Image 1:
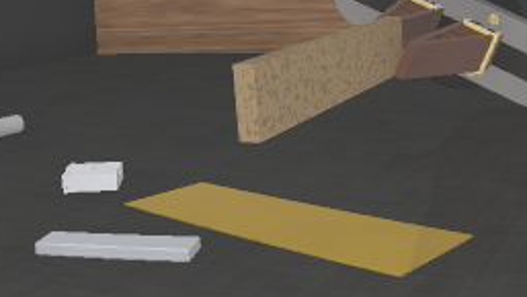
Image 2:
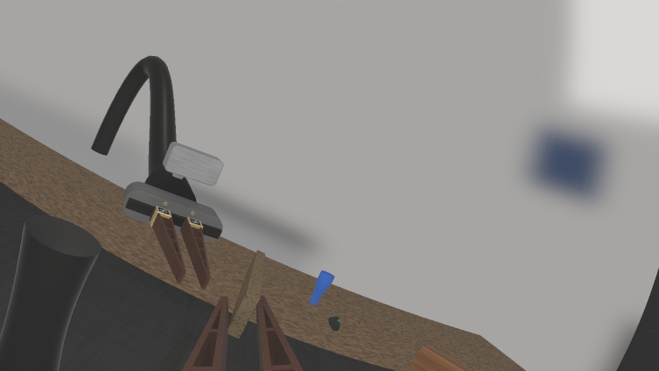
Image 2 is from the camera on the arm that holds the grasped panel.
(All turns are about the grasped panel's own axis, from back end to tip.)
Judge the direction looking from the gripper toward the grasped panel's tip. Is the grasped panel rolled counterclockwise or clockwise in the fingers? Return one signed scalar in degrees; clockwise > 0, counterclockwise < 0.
26
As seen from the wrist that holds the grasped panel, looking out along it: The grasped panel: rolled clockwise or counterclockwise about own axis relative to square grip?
clockwise
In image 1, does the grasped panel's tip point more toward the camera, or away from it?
toward
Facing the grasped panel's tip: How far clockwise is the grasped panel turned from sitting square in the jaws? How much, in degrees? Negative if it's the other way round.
-26
